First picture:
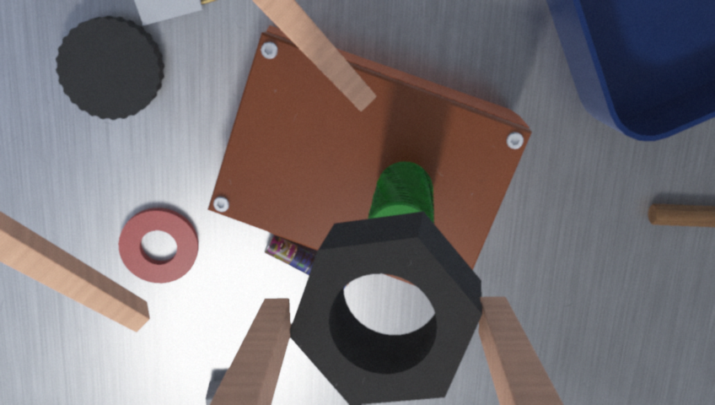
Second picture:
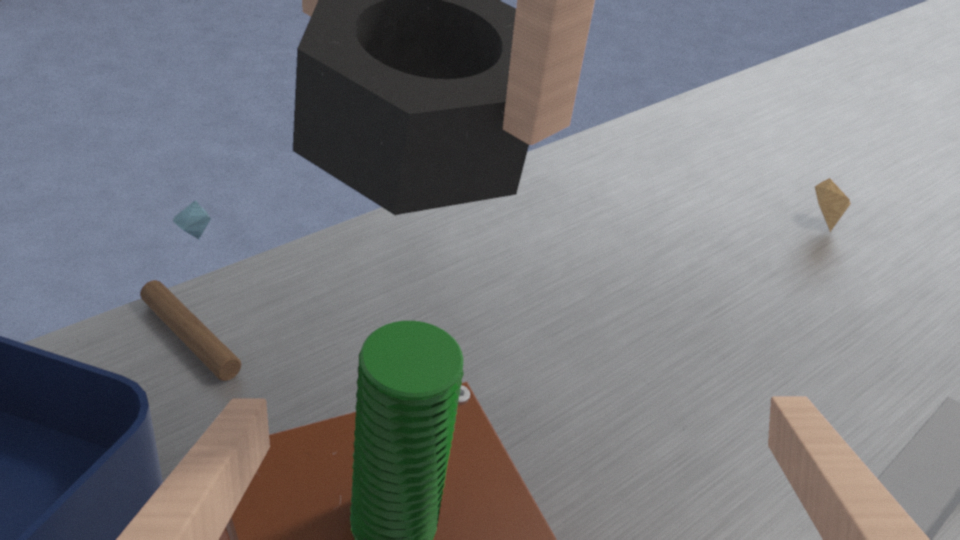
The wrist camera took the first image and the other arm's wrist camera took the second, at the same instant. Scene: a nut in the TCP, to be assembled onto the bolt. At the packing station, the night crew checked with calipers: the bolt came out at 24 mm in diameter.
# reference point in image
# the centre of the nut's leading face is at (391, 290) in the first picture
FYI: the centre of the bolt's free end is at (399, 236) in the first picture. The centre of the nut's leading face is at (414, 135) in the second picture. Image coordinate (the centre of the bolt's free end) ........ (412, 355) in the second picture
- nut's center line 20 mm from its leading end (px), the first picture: (382, 324)
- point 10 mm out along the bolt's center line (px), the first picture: (398, 246)
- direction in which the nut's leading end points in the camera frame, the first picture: [0.15, -0.27, 0.95]
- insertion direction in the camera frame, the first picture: [0.09, -0.26, 0.96]
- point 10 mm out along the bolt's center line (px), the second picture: (415, 323)
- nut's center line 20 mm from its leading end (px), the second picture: (429, 38)
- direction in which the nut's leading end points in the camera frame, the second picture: [-0.17, 0.70, 0.69]
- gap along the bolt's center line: 61.3 mm
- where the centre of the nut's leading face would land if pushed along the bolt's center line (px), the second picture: (392, 367)
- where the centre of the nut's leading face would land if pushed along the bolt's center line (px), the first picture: (399, 220)

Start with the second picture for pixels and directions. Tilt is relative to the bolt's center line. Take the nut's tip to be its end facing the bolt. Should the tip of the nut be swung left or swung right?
It should be swung right.

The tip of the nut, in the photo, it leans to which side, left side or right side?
left

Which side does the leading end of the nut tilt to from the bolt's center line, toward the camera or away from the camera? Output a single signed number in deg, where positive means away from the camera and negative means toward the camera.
+2.3

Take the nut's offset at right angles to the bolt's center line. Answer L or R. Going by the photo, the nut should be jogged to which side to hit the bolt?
R

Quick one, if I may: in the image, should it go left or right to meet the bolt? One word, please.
right

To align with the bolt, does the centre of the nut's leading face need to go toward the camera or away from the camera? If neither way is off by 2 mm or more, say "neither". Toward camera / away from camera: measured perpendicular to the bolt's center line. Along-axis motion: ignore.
away

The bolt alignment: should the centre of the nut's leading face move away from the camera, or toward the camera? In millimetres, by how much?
away, 4.1 mm

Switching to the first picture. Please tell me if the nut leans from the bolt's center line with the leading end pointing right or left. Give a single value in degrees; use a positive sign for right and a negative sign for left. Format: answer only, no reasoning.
+3.5
